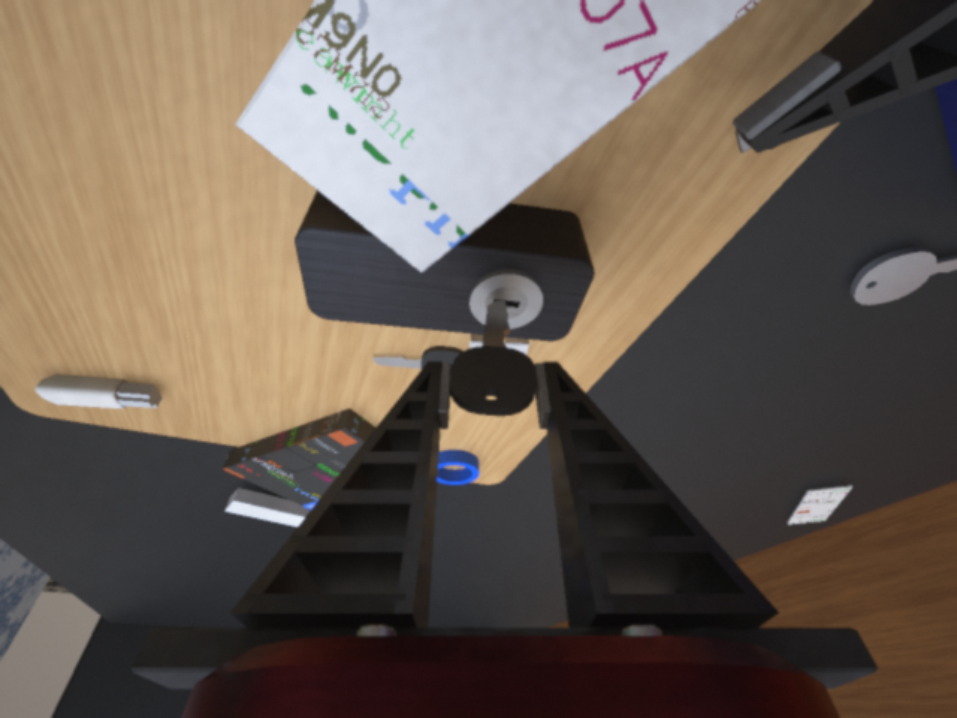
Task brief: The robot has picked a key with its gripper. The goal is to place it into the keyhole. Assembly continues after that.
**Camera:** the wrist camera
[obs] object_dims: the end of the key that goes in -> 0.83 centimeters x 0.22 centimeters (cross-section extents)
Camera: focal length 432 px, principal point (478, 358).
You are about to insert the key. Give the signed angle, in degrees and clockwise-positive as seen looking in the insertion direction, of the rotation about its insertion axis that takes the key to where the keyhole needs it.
+8°
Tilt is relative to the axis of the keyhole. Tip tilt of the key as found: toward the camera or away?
As found, the tip is tilted 7° away from the camera.
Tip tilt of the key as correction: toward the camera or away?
As correction, the tip should be tilted 7° toward the camera.
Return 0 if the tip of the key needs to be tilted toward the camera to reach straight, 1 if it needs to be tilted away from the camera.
0
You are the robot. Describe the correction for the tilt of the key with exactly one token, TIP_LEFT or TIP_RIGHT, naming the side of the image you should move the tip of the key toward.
TIP_LEFT
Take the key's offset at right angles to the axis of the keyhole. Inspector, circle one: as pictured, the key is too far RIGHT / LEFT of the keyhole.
Left
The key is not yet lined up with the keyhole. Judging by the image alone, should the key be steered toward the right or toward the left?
Toward the right
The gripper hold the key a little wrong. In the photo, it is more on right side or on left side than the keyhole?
Left side
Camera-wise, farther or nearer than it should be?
Nearer
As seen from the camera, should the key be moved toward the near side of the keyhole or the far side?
far
